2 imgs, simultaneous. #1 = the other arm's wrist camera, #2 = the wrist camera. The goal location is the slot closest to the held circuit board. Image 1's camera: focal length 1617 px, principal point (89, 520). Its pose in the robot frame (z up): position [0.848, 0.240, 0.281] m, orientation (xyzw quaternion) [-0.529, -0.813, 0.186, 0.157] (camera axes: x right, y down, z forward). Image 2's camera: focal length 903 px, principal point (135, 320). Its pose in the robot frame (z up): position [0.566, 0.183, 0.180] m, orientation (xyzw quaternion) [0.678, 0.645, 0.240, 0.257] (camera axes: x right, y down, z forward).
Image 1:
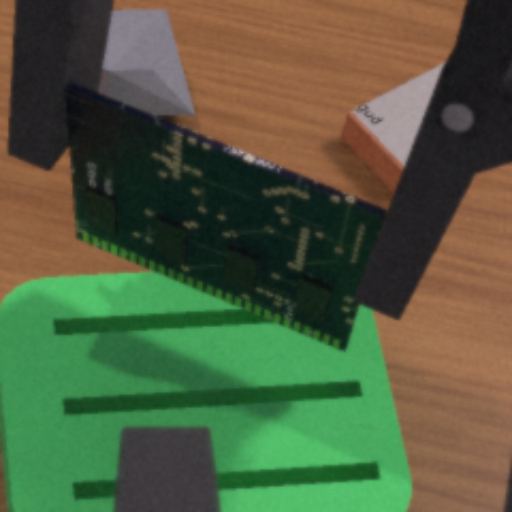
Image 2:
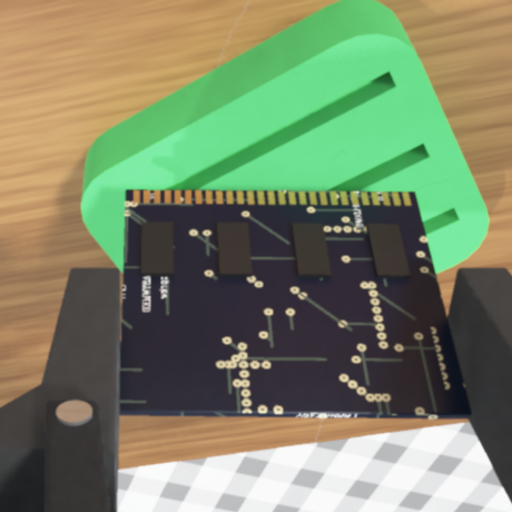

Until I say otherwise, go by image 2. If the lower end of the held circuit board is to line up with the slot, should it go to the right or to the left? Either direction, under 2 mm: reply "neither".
neither
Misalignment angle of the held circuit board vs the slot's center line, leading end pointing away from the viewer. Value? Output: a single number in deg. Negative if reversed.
-10
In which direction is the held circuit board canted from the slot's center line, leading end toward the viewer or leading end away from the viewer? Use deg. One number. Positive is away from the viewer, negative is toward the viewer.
-10
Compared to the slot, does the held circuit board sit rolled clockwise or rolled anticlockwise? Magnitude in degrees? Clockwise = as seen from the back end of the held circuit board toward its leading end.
32° clockwise
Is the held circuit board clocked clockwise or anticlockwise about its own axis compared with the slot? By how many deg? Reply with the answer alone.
32° clockwise
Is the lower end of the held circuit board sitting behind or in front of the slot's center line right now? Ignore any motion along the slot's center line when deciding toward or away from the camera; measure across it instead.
behind
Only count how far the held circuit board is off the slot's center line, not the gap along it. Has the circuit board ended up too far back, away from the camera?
Yes
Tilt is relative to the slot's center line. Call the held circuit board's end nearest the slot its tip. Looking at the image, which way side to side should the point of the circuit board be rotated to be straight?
Left
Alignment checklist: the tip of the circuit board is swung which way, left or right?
right
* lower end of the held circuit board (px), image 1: (210, 291)
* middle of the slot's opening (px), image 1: (200, 319)
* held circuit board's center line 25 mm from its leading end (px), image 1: (216, 227)
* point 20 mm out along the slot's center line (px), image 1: (213, 257)
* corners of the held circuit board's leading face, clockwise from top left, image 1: (83, 234), (344, 343), (340, 350), (80, 240)
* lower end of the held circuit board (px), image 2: (269, 192)
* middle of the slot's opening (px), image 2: (257, 149)
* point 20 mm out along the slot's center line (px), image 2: (267, 204)
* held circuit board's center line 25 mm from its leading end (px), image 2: (280, 290)
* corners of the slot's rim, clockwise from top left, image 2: (131, 205), (389, 71), (396, 86), (140, 218)
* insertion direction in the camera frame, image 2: [0.01, -0.66, 0.75]
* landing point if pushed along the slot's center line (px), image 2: (263, 158)
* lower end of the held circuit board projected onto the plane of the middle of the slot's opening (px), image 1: (202, 329)
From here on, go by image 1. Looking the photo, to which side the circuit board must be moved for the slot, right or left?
Left
